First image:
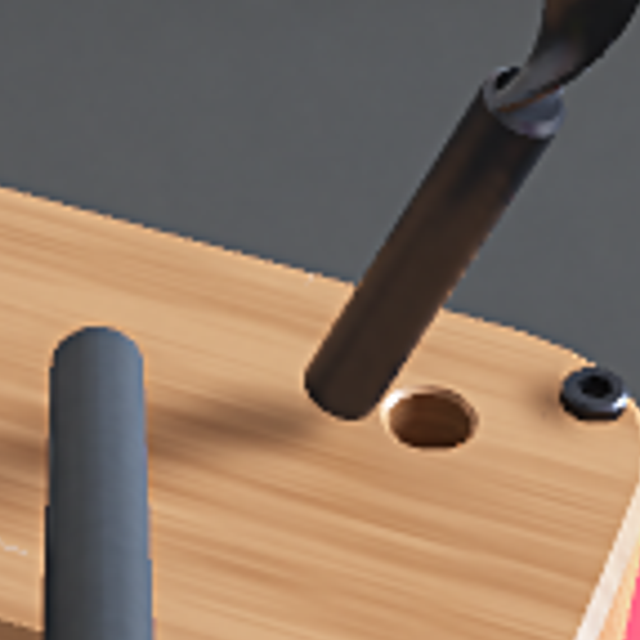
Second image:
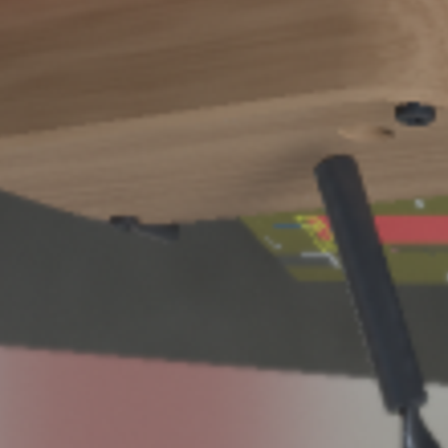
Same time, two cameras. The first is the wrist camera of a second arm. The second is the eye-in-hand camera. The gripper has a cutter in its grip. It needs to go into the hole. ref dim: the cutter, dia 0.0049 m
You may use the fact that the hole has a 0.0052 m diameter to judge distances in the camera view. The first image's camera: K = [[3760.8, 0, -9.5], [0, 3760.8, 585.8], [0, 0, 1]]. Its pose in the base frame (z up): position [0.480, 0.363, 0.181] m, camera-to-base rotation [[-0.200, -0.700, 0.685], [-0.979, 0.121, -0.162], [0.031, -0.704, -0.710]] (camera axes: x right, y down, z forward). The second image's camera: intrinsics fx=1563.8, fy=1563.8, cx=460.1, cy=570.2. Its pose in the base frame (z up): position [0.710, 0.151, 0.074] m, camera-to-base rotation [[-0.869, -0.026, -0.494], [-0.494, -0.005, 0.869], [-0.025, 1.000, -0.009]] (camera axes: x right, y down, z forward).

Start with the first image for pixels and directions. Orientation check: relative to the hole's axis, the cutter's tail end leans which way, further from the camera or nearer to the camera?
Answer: nearer

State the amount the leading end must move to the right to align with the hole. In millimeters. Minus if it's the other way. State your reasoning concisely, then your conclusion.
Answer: Leading end at (338, 391), hole at (429, 417)
Gap along the axis ≈ 1.9 mm
Pushed straight in, it lands at (335, 415)
Its miss has a component of 93.2 px to the left
Scale that way ≈ 16.54 px/mm
Offset = 93.2 / 16.54 = 5.6 mm
Answer: 5.6

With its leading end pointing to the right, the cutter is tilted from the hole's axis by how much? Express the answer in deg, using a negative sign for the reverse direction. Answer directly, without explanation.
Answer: -17
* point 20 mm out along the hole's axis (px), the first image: (469, 159)
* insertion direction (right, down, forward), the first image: [-0.03, 0.70, 0.71]
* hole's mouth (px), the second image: (366, 133)
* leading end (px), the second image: (333, 161)
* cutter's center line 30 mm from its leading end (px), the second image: (413, 425)
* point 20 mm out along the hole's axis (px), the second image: (361, 323)
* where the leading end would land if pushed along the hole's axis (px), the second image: (334, 143)

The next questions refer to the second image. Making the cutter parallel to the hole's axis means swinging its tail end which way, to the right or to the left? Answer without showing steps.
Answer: left

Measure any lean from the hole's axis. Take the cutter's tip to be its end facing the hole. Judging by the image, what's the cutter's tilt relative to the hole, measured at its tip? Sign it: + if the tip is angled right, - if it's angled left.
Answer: -18°
